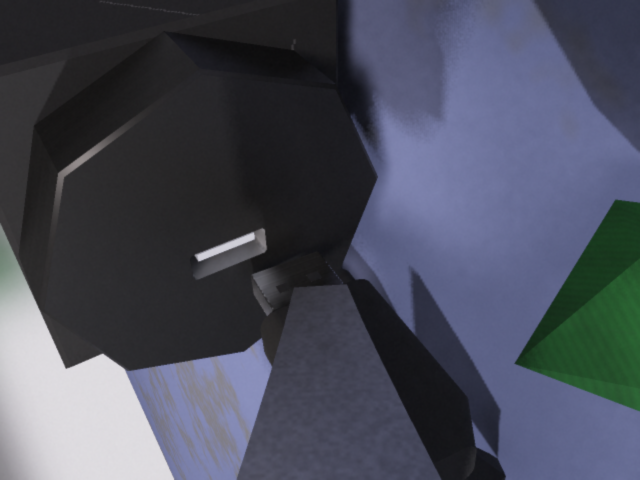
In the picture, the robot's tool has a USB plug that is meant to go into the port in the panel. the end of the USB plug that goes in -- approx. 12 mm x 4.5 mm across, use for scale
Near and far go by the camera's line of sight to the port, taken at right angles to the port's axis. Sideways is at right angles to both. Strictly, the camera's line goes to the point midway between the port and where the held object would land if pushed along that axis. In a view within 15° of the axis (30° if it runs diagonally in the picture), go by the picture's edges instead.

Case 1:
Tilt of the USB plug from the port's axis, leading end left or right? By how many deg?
2° right

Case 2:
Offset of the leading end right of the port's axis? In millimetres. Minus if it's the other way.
5.4

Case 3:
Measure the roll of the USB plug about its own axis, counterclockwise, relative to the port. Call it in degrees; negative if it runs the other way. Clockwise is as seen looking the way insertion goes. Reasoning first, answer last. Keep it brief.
Across its leading end, its midline runs from (251, 284) to (318, 260)
Matched to the port, that would run from (251, 284) to (318, 260)
So it's rolled about 0°
Answer: 0

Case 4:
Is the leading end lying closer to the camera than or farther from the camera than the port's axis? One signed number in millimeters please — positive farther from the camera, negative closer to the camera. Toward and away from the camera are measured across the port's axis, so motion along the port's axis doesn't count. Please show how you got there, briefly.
Leading end at (285, 272), port at (229, 254)
Gap along the axis ≈ 2.7 mm
Pushed straight in, it lands at (278, 262)
Its miss has a component of 36.2 px farther from the camera
Scale that way ≈ 4.17 px/mm
Offset = 36.2 / 4.17 = 8.7 mm
Answer: 8.7

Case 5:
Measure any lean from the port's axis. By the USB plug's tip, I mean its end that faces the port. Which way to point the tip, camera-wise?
Toward the camera.

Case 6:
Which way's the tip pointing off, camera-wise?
Away from the camera.

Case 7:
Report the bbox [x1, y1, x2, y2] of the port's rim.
[189, 227, 266, 281]

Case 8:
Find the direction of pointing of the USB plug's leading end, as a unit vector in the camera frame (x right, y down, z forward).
[-0.43, -0.53, 0.73]

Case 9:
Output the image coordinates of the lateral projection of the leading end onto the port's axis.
(236, 264)
